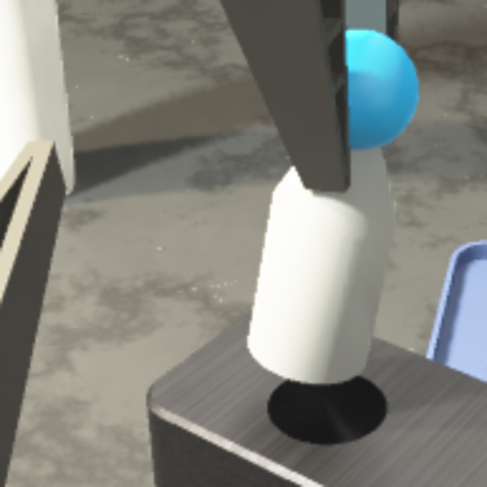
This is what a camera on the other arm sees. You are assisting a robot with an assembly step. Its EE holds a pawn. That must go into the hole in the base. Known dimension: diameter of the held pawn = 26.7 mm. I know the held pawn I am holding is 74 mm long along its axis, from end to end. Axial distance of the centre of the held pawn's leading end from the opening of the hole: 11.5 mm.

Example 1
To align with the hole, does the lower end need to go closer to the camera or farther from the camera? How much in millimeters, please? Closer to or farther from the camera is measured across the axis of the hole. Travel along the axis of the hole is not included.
closer, 5.0 mm

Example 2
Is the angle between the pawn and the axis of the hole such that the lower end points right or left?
left

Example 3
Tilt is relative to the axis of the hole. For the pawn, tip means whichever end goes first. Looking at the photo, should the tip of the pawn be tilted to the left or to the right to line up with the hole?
To the right.

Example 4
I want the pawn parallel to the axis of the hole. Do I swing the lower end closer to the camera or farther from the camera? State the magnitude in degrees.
farther, 3 degrees

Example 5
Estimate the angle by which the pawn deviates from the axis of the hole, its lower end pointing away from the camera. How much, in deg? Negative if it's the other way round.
-3

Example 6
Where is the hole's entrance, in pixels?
(327, 406)

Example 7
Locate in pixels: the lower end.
(307, 351)

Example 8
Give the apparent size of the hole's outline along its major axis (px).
120 px

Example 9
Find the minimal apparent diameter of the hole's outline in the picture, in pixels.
75 px

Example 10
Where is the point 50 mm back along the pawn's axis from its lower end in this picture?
(347, 147)

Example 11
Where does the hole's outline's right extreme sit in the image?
(387, 405)

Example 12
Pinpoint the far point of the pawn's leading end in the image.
(306, 321)

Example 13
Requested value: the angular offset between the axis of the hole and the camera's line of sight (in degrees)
52 degrees

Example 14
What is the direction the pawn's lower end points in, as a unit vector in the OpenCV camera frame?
[-0.18, 0.87, 0.46]

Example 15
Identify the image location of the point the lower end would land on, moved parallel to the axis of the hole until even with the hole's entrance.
(308, 392)

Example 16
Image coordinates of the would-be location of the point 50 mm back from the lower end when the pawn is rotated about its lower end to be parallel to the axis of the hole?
(304, 150)
